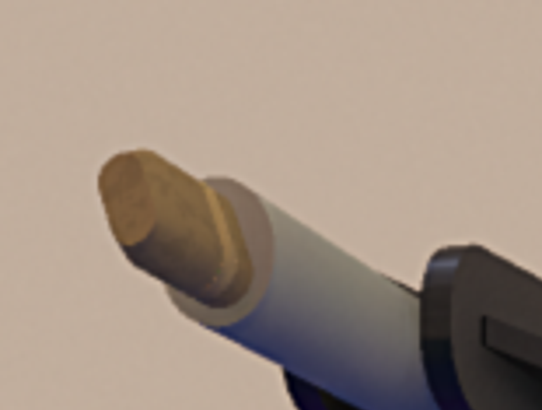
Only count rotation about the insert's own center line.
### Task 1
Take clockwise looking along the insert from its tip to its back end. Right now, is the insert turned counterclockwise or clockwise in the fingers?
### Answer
counterclockwise

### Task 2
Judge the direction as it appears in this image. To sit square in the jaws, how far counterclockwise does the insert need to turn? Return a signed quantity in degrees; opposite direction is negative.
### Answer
-24

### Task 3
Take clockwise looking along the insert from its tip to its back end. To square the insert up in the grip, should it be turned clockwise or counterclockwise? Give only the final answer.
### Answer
clockwise
